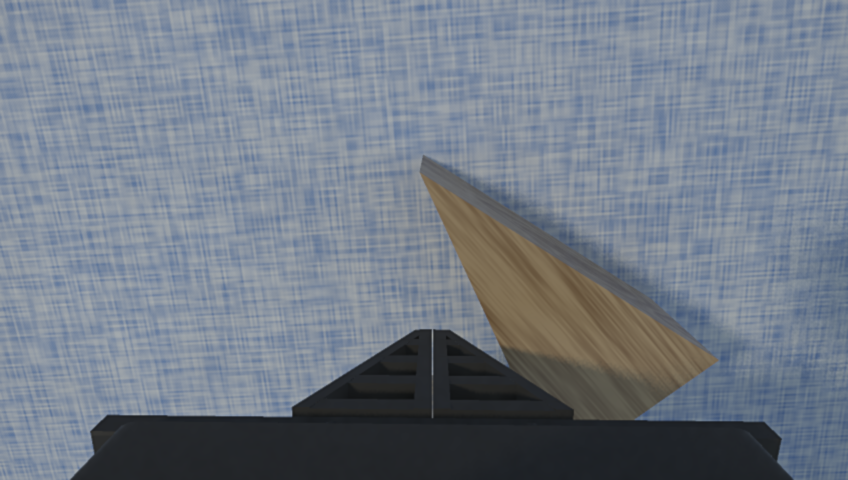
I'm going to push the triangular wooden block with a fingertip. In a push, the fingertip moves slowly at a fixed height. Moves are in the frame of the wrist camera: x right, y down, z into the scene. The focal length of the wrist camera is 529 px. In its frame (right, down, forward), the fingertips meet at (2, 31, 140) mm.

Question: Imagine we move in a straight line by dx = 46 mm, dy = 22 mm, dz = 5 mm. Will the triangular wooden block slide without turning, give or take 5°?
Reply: No.

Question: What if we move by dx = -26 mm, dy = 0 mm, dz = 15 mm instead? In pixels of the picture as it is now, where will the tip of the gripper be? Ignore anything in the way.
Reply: (341, 346)

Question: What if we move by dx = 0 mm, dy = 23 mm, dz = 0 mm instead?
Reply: (432, 446)

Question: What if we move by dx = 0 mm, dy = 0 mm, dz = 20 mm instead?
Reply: (431, 343)

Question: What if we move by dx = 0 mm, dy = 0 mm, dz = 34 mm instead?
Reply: (430, 335)

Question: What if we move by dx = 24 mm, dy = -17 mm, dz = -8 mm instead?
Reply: (530, 295)

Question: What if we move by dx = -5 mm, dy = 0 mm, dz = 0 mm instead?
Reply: (413, 358)
